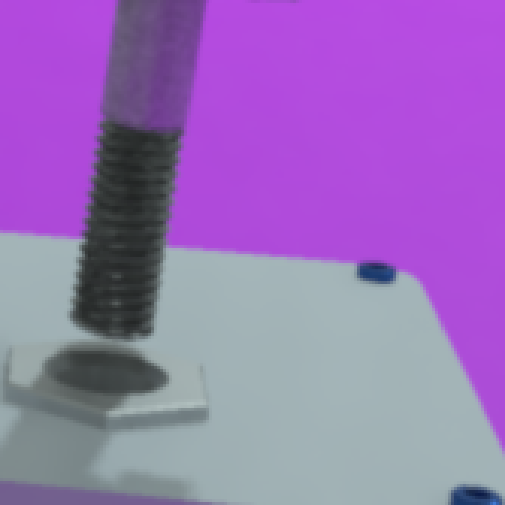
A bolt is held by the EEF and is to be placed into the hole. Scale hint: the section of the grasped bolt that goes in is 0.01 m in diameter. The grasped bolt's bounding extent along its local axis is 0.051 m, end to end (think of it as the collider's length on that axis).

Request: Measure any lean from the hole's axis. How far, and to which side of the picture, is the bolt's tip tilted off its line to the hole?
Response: 4.8° to the left

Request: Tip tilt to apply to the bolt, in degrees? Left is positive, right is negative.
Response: -4.8°

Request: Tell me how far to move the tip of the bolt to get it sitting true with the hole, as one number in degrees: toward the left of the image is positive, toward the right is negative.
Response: -4.8°

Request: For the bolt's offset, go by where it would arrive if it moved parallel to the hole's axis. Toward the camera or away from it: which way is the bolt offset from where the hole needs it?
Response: Away

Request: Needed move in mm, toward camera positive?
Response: 7.6 mm
